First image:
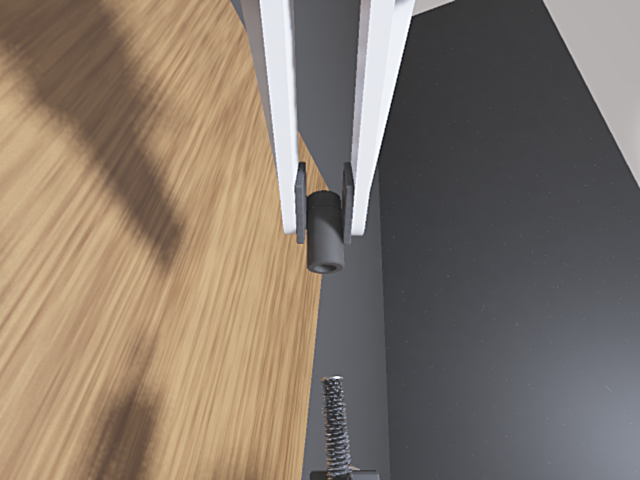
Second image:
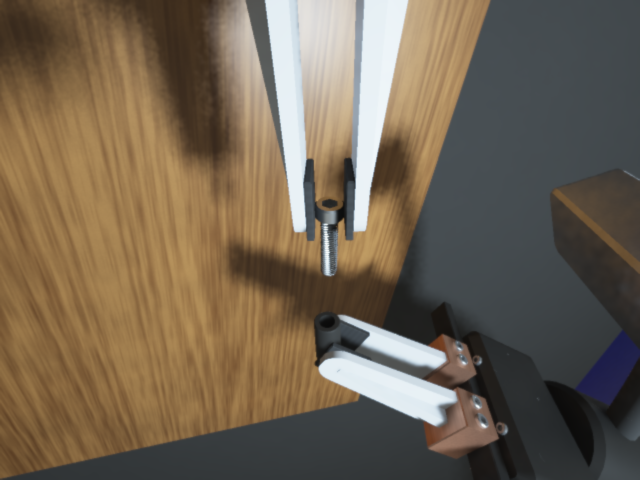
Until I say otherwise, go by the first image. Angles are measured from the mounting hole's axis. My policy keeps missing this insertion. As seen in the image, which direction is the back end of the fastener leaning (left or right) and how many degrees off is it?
Right, 3 degrees

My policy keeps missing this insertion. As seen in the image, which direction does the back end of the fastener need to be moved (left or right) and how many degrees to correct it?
Left, 3 degrees

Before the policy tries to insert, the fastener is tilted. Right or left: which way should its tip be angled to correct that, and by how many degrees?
Right, 3 degrees

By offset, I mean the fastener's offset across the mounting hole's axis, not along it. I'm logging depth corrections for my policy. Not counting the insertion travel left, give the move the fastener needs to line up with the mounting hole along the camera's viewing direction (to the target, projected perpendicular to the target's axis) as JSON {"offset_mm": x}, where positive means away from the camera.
{"offset_mm": 1.1}

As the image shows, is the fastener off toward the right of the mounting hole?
Yes

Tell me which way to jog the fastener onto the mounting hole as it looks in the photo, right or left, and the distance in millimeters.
Left, 0.8 millimeters
